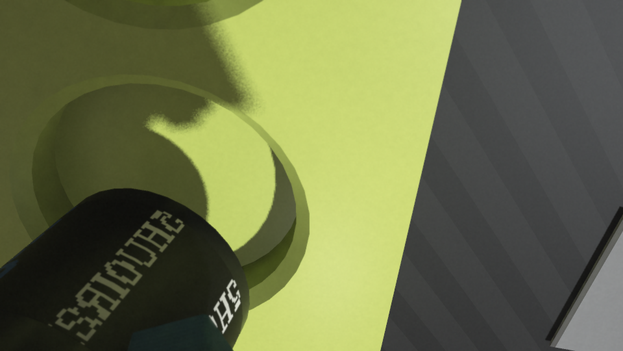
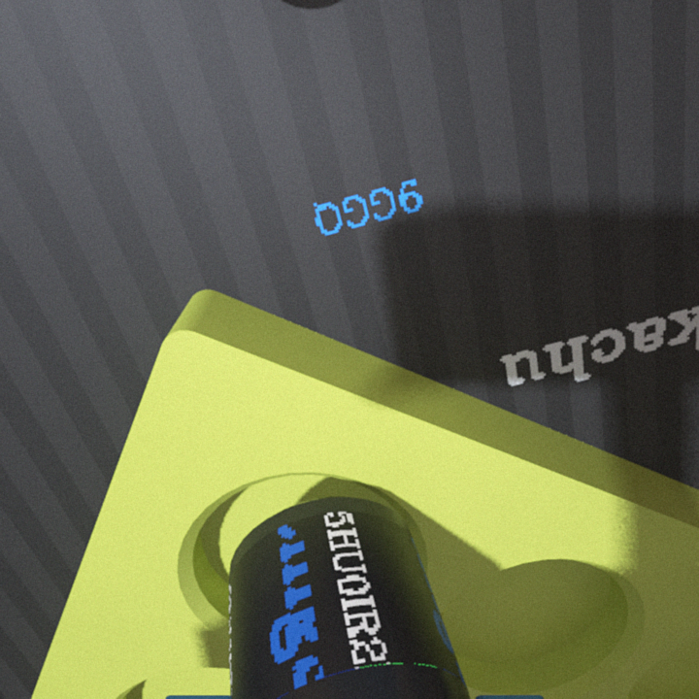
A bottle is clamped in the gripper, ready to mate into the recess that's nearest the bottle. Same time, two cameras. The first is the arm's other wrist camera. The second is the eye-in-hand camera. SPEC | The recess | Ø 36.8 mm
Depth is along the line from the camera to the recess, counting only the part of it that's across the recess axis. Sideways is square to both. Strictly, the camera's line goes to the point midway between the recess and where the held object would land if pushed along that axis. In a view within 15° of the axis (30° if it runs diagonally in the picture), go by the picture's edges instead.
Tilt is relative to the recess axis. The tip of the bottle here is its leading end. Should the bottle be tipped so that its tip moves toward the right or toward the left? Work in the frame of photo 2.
Its tip should move toward the right.
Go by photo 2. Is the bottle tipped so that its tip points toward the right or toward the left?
Its tip points toward the left.
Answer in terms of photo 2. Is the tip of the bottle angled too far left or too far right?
Too far left
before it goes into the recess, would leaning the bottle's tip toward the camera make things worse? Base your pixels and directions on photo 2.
yes
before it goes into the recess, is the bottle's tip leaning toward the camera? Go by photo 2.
yes
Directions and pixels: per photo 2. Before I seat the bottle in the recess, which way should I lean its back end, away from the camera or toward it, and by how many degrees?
Toward the camera, by 7 degrees.
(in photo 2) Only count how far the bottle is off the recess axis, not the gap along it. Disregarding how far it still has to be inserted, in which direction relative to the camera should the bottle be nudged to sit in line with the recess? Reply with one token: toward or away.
away
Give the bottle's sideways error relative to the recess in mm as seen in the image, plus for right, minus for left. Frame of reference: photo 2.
+3 mm
